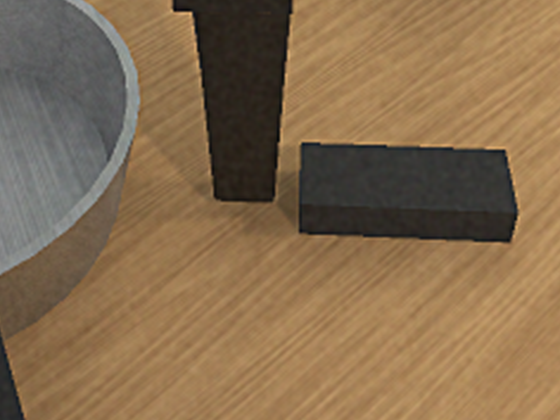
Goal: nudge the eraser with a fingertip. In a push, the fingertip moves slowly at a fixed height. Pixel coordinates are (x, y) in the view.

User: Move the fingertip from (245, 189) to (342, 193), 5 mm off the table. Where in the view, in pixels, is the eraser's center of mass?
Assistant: (403, 191)

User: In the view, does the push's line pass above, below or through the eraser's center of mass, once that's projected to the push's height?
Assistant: Through it

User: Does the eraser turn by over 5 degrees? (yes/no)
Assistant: no
